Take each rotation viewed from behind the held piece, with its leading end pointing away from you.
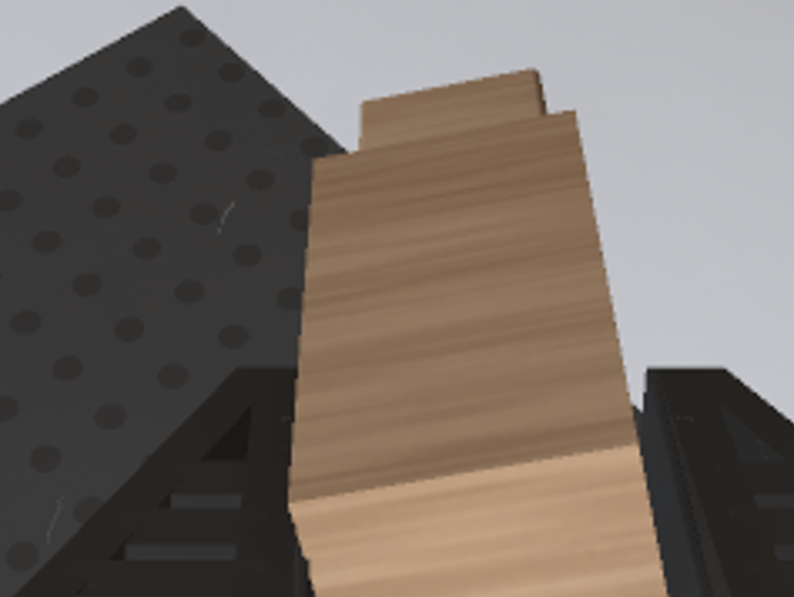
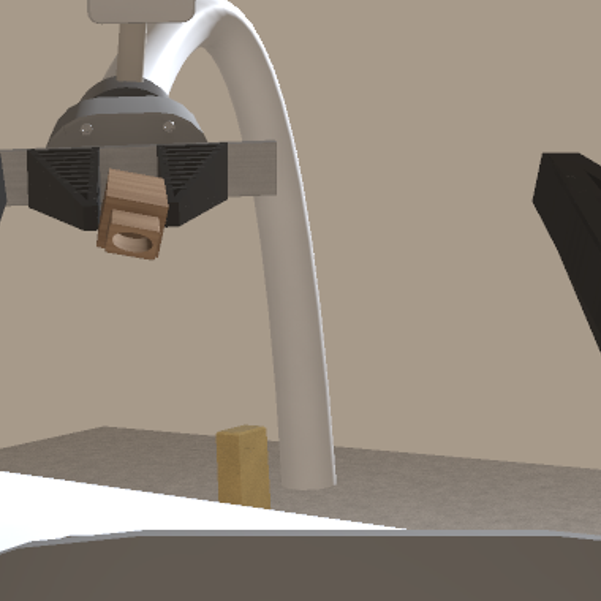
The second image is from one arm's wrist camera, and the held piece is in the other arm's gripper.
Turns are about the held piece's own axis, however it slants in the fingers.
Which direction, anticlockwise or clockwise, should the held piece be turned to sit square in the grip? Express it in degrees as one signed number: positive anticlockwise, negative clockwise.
-13
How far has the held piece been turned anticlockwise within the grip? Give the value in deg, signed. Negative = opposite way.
13
